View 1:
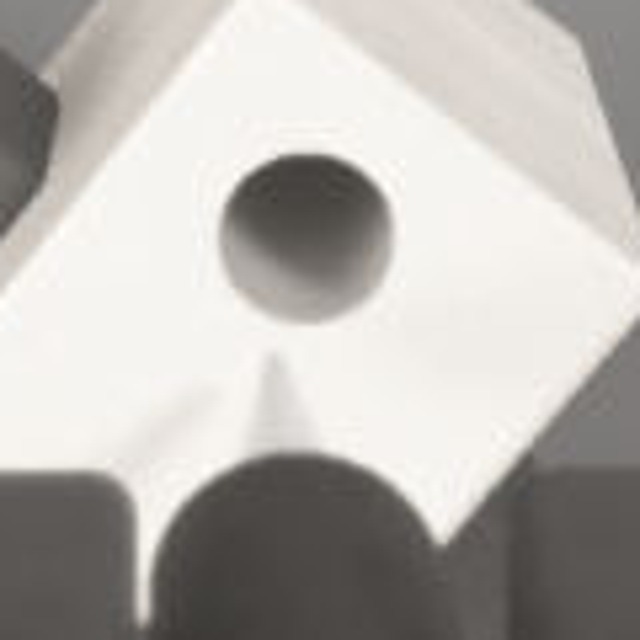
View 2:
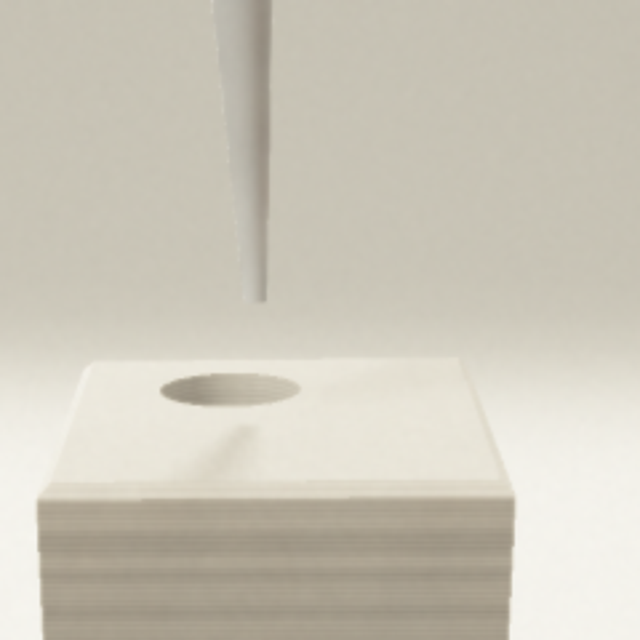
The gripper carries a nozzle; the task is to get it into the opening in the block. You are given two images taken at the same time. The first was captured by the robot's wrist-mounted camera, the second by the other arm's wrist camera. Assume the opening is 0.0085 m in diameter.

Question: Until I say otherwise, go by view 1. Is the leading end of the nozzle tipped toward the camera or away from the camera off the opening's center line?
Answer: Away
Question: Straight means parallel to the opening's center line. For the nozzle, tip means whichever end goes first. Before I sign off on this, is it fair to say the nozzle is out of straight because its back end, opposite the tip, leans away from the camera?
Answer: No
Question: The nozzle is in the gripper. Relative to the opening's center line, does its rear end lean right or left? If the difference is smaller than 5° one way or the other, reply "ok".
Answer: ok
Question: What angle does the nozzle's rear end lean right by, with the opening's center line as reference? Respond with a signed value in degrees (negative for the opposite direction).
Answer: 1
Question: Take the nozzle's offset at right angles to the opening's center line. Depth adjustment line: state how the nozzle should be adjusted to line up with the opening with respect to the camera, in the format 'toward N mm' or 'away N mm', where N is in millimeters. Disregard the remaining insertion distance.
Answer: toward 4.4 mm
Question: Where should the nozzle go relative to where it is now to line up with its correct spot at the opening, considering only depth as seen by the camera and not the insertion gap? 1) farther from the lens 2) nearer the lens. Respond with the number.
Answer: 2
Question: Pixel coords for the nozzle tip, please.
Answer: (274, 365)
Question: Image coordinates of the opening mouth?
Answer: (306, 239)
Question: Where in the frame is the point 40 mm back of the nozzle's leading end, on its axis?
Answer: (294, 575)
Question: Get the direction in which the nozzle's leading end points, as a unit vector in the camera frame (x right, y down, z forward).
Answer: [0.04, -0.25, 0.97]
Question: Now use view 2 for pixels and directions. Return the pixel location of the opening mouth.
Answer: (230, 389)
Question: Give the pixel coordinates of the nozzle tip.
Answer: (255, 301)
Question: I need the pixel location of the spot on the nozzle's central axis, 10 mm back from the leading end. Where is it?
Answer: (247, 117)
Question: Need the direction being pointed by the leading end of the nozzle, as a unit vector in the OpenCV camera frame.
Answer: [0.06, 0.94, 0.33]
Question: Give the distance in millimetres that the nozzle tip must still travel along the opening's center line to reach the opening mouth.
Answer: 6.1 mm
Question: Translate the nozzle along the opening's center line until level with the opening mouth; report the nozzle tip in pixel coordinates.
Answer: (255, 407)
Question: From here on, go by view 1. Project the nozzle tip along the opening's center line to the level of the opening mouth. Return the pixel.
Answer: (274, 329)
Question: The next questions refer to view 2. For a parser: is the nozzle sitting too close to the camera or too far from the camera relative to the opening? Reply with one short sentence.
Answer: It is too close to the camera.
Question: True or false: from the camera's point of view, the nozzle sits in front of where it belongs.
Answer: True
